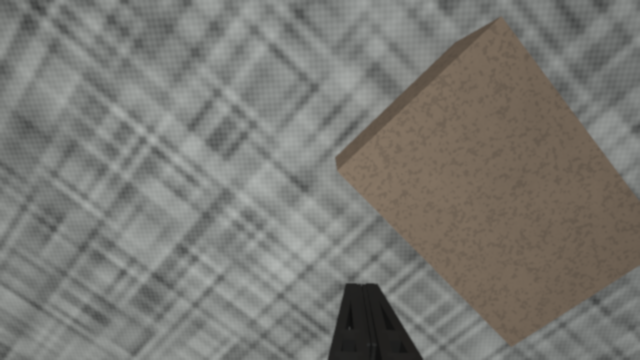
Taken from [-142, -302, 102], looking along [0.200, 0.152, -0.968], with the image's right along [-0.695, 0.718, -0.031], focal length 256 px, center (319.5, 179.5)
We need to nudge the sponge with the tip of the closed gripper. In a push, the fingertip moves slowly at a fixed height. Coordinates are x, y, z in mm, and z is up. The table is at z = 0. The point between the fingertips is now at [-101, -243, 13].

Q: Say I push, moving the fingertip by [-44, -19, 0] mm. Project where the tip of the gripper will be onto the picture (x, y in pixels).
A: [413, 189]

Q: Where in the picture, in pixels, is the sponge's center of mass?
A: [483, 195]

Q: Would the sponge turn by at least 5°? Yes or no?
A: Yes
